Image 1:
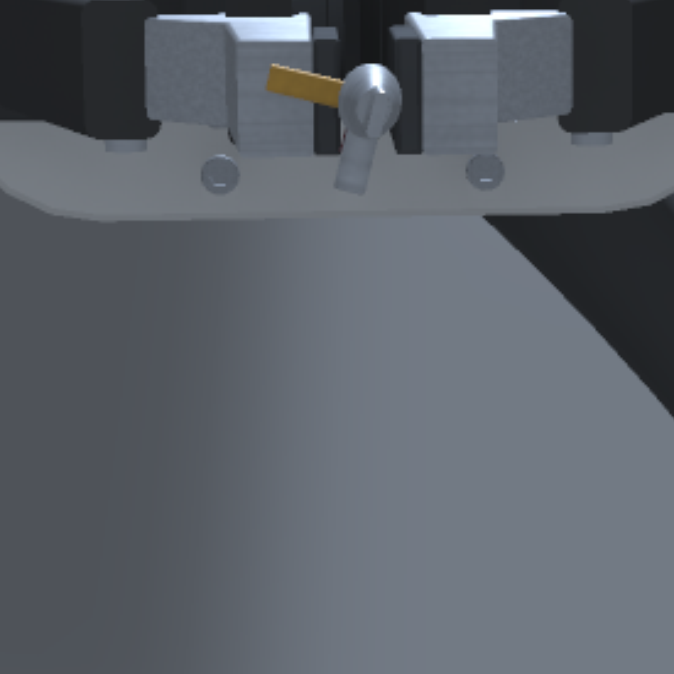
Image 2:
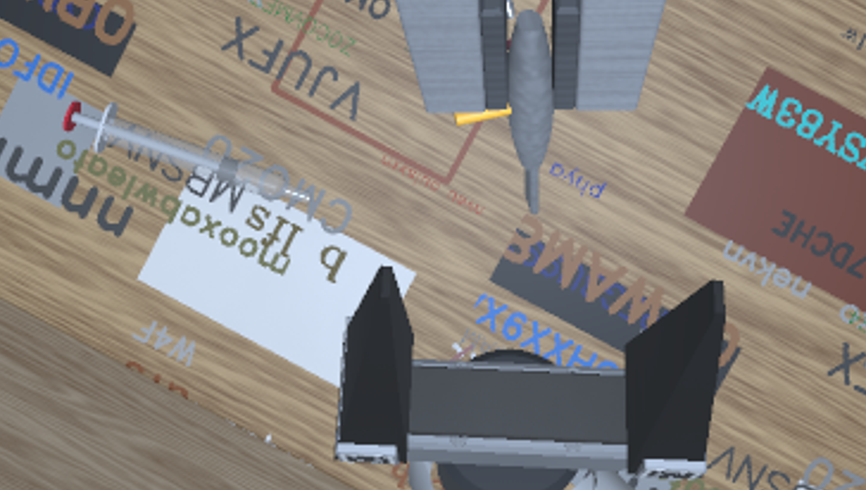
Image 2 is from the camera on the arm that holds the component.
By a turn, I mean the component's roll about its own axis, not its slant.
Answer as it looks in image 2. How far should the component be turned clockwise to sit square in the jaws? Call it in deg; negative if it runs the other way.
14

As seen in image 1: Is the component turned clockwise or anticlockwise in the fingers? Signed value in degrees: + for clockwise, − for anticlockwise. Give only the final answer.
14

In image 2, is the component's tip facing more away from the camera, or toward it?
Away

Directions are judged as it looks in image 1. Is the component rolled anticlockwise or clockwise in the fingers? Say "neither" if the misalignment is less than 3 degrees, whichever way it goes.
Clockwise
